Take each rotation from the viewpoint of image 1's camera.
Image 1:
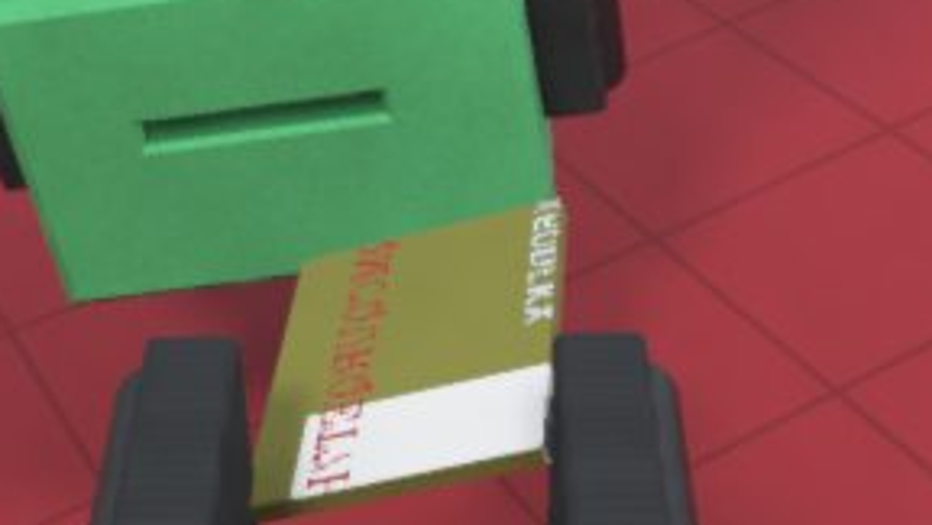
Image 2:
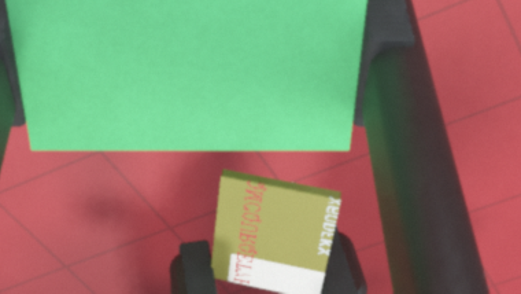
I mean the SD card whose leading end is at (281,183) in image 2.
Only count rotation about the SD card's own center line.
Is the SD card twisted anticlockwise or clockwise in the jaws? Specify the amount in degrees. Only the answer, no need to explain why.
Anticlockwise, 19 deg
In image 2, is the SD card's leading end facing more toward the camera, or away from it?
Toward
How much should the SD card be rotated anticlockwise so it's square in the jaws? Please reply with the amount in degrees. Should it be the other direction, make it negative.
-19
